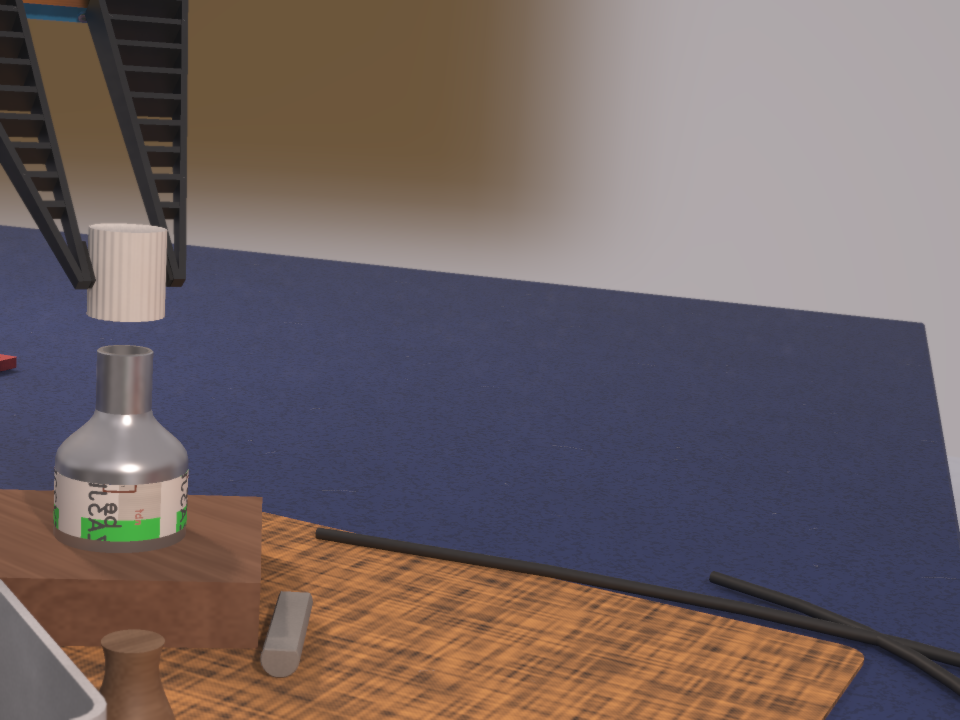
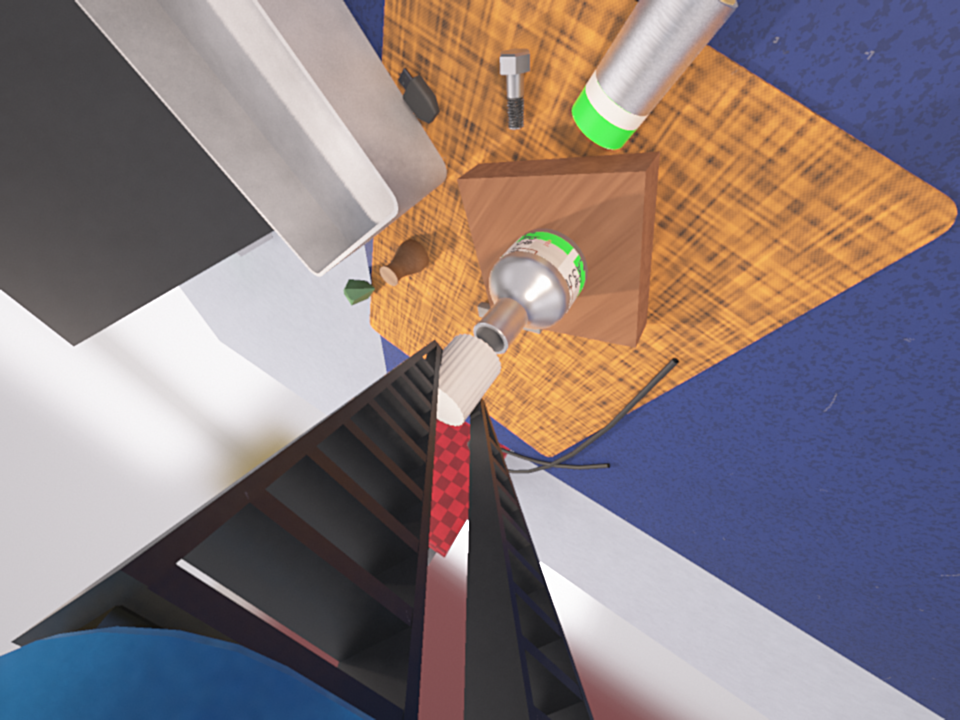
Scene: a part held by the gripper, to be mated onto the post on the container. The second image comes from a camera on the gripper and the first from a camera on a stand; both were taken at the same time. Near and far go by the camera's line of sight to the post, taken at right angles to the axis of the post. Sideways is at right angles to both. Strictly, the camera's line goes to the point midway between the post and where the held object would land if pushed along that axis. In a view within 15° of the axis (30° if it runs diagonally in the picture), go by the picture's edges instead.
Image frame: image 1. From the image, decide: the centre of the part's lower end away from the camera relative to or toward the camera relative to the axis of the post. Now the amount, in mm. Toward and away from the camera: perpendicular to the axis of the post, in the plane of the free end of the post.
0.0 mm
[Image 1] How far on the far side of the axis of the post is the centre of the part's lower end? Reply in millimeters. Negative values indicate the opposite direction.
0.0
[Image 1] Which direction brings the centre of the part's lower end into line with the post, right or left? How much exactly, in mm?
right, 0.1 mm
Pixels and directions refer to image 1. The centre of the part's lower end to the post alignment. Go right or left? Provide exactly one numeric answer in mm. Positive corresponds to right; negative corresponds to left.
0.1
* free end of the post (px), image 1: [125, 350]
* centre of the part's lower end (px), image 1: [125, 315]
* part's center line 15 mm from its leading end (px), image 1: [127, 270]
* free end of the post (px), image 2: [489, 339]
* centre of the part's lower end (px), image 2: [476, 356]
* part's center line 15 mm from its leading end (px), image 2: [456, 379]
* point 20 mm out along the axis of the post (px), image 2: [465, 369]
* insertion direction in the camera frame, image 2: [0.52, -0.66, 0.54]
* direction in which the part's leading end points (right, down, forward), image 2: [0.52, -0.66, 0.54]
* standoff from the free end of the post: 11.7 mm
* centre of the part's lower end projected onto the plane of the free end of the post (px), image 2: [489, 339]
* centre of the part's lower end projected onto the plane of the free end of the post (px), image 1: [125, 350]
